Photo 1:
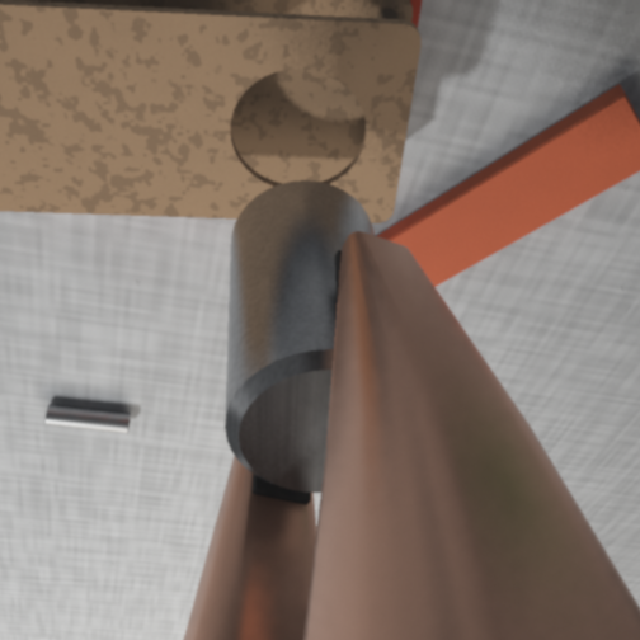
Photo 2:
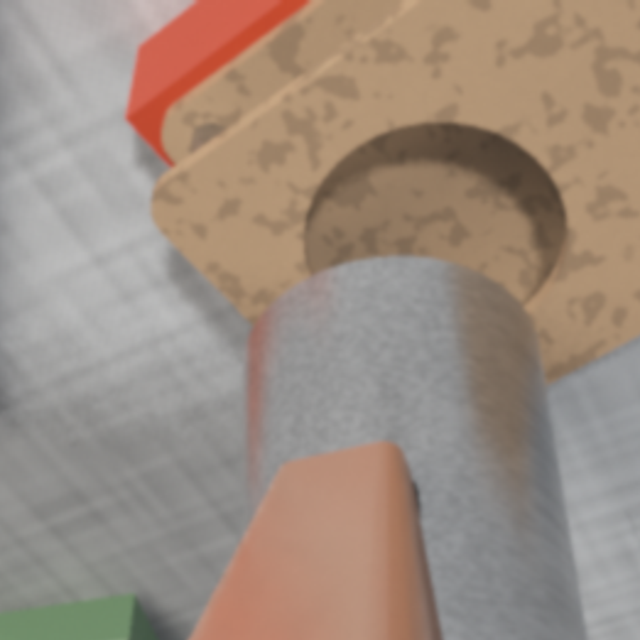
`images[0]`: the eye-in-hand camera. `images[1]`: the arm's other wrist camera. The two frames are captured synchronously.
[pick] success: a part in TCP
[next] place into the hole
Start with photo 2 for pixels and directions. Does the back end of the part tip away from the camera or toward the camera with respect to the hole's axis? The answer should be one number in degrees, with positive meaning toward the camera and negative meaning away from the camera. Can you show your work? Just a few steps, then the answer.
Tip at (390, 354)
10 mm back along its center line: (397, 431)
If it were straight, that would be at (392, 421)
The difference has a component of 11.5 px away from the camera
At about 7.94 px/mm, that's 11.5 / 7.94 = 1.4 mm
Its back end leans asin(1.4 / 10) = 8° that way, so its tip points toward the camera
=> -8
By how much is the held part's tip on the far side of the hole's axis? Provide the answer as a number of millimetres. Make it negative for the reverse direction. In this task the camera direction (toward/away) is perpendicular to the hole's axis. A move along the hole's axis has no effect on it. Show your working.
Photo 2: tip at (390, 354), hole at (436, 244)
Photo 1: tip at (302, 241), hole at (298, 133)
Let g be the gap along the axis, d the offset away from photo 2's camera, and s the offset to the right in photo 2
s ≈ -5.4 mm
In photo 2 it looks 10.2 mm out along the axis: 0.57 g + 0.82 d + 0.02 s = 10.2
In photo 1 it looks 21.6 mm out along the axis: 0.51 g - 0.7 d - 0.51 s = 21.6
Solving: g = 27.7 mm, d = -6.7 mm
=> -6.7
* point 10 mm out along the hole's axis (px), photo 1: (298, 158)
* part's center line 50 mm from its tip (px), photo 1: (321, 406)
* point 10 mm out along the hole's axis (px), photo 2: (439, 297)
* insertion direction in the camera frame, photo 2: [-0.02, -0.77, 0.63]
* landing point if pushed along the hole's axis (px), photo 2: (385, 196)
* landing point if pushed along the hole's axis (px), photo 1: (301, 166)
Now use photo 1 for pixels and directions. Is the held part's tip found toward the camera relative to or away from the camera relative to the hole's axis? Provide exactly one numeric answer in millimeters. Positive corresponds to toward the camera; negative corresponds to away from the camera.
-8.5
